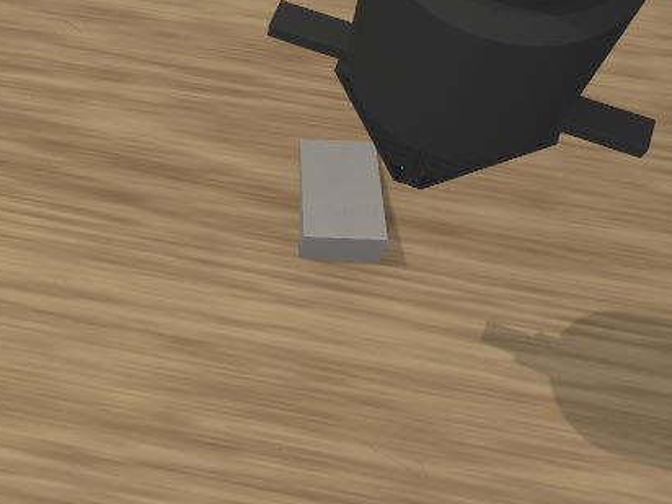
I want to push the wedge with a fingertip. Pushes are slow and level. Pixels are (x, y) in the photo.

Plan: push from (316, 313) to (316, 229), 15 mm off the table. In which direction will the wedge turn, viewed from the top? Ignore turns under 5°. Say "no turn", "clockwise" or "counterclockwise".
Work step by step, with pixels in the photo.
In the photo, it goes mostly up.
The center of mass is at (340, 207). Projected to the push's height, it's at (341, 203).
The push's line passes left of the center of mass.
Pushing up, left of the center of mass, turns it clockwise.
Answer: clockwise
